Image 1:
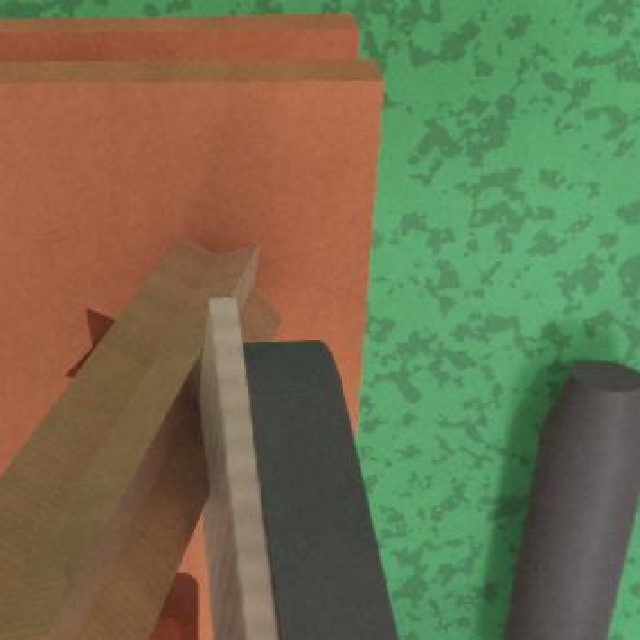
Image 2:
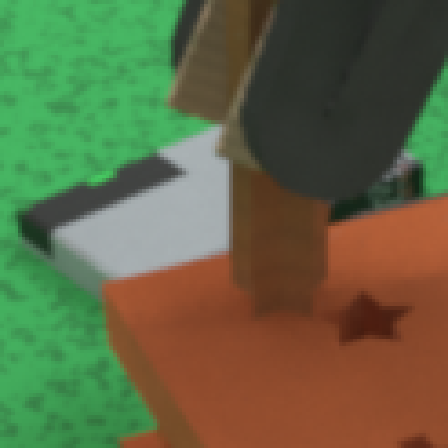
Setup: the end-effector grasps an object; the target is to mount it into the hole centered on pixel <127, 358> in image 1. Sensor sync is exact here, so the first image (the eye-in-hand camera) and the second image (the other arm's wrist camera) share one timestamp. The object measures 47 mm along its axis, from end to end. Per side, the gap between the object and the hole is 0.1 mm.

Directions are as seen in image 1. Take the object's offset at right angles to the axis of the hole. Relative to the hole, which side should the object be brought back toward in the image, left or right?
Left
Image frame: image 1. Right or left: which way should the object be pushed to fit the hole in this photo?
It should be pushed to the left.
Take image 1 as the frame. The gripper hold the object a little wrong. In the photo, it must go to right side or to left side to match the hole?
Left side
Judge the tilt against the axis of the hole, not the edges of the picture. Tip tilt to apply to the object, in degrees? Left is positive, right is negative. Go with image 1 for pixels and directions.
+10°
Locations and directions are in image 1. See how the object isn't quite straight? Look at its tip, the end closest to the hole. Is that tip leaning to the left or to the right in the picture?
Right
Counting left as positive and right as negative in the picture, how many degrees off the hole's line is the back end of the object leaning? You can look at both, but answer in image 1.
10°
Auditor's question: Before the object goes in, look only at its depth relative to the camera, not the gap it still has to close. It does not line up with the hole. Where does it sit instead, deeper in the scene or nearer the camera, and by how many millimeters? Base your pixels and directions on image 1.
Nearer the camera, 7.8 mm
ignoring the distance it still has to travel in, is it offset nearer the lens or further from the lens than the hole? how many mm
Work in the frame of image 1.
nearer the lens, 7.8 mm
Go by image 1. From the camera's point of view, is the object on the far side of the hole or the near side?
The near side
